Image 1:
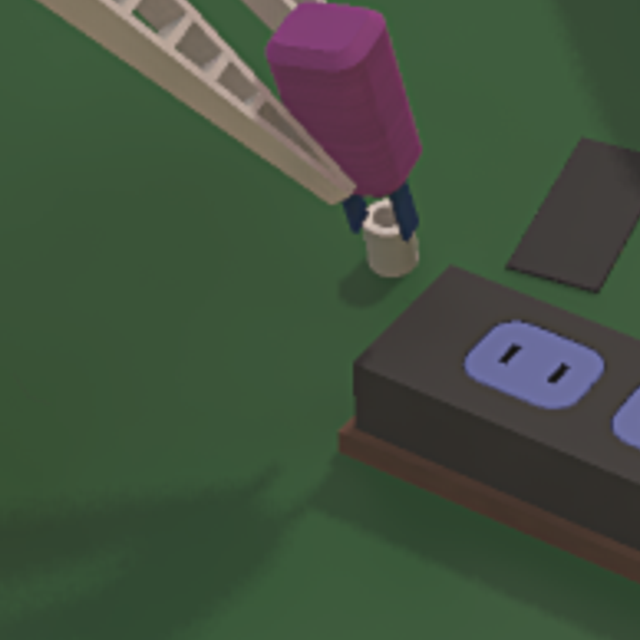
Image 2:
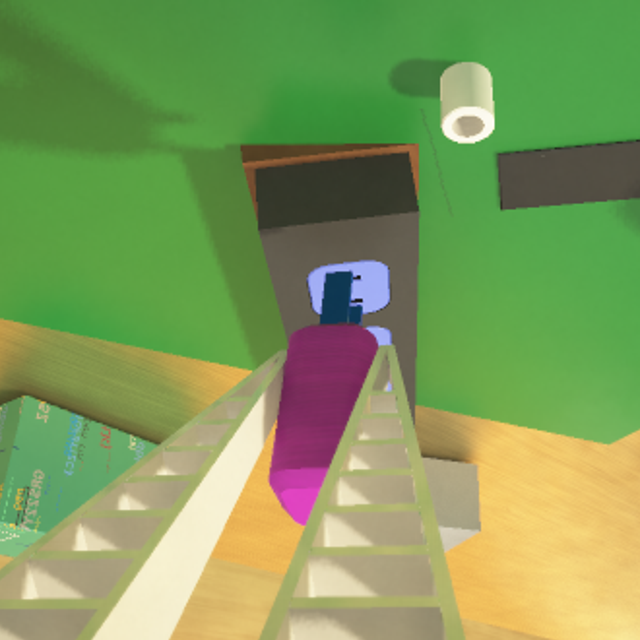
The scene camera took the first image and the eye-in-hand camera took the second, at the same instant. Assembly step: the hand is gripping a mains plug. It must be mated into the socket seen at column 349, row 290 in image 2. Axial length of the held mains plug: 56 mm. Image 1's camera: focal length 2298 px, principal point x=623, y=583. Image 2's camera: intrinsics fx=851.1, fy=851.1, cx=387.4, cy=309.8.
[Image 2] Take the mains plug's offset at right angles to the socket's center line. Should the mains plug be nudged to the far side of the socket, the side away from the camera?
Yes
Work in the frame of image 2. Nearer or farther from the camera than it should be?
nearer
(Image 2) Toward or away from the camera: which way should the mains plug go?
Away from the camera
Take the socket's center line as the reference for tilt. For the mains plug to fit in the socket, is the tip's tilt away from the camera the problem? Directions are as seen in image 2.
Yes
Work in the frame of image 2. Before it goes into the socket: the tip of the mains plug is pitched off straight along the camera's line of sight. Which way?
Away from the lens
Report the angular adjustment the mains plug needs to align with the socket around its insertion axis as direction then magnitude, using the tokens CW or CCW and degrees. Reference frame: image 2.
CW 7.3
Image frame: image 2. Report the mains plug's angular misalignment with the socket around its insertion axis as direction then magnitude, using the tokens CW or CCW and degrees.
CCW 7.3
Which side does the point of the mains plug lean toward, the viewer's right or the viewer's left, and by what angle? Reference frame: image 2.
The viewer's right, 9.6°
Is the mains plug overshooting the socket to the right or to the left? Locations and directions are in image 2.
left
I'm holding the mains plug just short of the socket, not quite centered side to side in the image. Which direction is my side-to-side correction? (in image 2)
Rightward.
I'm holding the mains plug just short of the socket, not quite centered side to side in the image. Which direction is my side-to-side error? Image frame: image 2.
Leftward.
